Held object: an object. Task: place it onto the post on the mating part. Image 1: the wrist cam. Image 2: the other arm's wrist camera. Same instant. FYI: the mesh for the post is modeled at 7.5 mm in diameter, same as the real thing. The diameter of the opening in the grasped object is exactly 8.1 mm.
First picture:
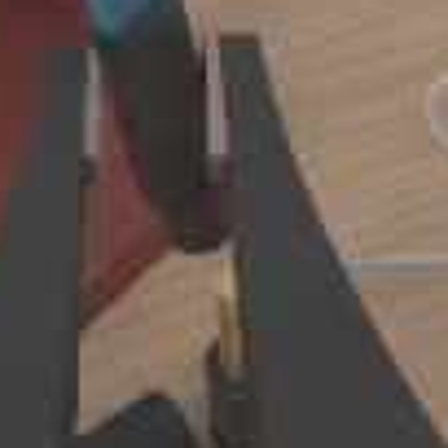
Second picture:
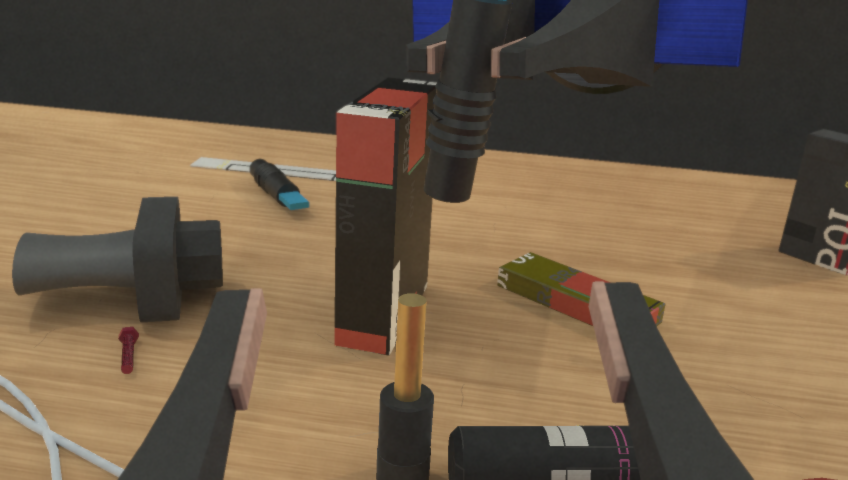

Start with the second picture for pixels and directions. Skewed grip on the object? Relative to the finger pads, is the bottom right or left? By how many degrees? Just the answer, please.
Left, 12°
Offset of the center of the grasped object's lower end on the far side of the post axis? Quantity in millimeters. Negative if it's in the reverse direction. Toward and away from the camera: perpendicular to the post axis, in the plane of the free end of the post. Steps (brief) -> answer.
The second picture: bottom at (446, 193), post at (412, 300)
The first picture: bottom at (200, 224), post at (232, 281)
Let g be the gap along the axis, d the offset away from the second picture's camera, and s the offset to the right in the second picture
s ≈ 7.2 mm
In the second picture it looks 27.7 mm out along the axis: 0.88 g + 0.47 d - 0.01 s = 27.7
In the first picture it looks 9.3 mm out along the axis: 0.54 g - 0.77 d - 0.35 s = 9.3
Solving: g = 28.9 mm, d = 4.9 mm
=> 4.9
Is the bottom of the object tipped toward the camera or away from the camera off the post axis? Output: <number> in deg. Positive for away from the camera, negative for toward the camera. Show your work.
If it were straight, the object would be seen about 70° from end-on
It's seen about 68° from end-on
Its tail end leans 70 - 68 = 2° toward the camera, so its bottom points away from the camera
=> 2
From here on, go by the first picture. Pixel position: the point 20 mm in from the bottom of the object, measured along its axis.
(175, 145)
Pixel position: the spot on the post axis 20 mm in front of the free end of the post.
(227, 217)
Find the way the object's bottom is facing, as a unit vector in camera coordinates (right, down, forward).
[0.22, 0.75, 0.63]
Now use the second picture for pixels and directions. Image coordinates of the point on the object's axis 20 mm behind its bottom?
(460, 118)
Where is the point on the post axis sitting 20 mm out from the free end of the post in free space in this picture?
(416, 230)
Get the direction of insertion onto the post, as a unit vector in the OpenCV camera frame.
[-0.05, 0.92, 0.40]
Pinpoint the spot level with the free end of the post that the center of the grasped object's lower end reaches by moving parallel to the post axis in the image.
(439, 293)
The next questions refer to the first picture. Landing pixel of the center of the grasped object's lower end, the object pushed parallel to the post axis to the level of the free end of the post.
(211, 319)
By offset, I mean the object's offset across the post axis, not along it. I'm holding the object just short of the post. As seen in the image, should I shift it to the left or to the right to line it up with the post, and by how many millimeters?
To the right, 4.7 mm
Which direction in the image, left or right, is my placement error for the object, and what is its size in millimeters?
Left, 4.7 mm
